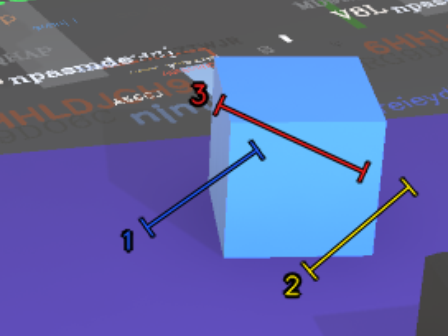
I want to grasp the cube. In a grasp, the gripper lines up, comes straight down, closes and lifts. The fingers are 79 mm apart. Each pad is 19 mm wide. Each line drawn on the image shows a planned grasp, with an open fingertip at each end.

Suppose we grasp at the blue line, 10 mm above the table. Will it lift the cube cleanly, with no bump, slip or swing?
No.
